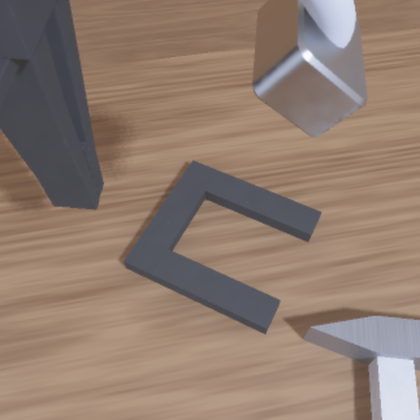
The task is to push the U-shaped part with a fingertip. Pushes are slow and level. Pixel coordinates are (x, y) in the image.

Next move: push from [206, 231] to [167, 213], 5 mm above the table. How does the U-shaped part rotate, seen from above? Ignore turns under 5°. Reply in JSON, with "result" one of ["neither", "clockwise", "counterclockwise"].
{"result": "neither"}
